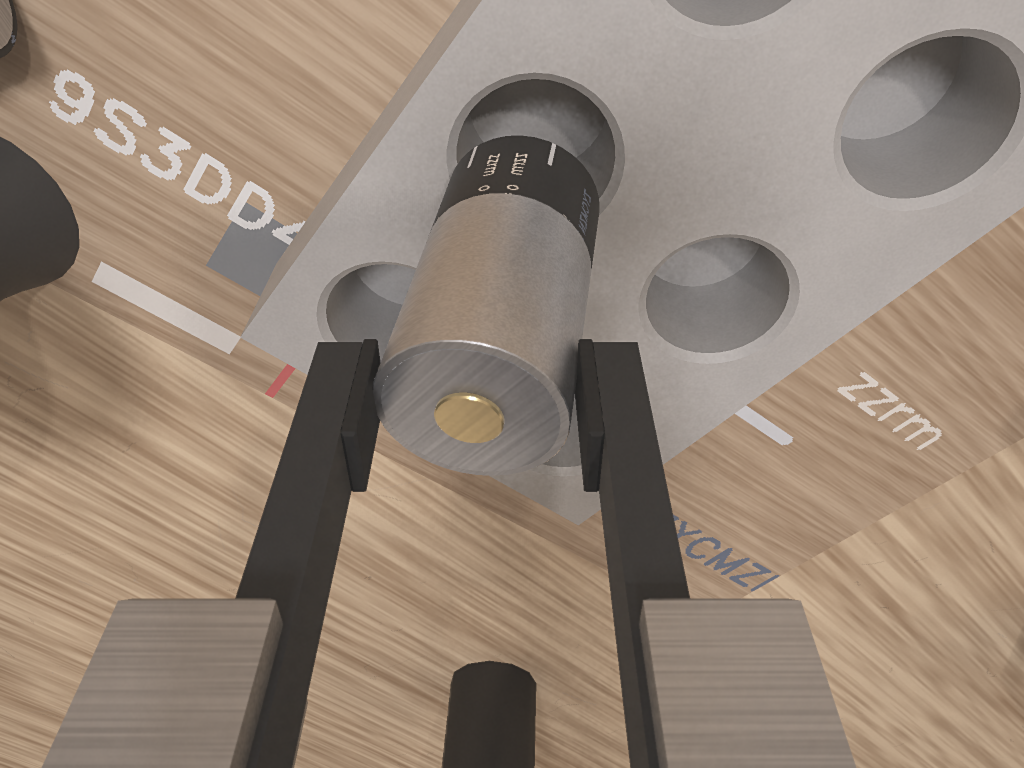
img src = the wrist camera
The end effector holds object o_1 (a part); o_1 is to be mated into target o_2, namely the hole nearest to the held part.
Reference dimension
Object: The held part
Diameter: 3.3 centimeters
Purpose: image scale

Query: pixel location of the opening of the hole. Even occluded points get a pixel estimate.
[535, 162]
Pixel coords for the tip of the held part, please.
[523, 204]
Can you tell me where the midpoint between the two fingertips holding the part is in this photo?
[479, 367]
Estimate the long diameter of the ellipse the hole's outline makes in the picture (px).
160 px
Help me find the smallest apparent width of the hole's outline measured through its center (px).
149 px
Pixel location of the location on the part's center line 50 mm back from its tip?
[481, 368]
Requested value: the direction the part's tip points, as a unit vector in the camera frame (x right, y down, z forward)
[0.15, -0.72, 0.68]
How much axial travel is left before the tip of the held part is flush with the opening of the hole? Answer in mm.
9.7 mm
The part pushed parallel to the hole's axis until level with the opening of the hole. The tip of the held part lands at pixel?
[524, 183]
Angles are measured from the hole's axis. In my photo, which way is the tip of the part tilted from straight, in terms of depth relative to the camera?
Toward the camera
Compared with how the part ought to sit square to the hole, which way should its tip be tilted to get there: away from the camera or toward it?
Away from the camera
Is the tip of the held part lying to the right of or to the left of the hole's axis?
left
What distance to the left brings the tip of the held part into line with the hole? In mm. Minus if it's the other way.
-2.1
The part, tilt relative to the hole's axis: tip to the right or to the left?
right
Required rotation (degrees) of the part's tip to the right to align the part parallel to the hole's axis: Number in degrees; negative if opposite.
-6
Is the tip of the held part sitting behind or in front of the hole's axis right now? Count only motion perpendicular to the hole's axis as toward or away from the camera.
behind
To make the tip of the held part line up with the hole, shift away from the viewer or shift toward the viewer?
toward
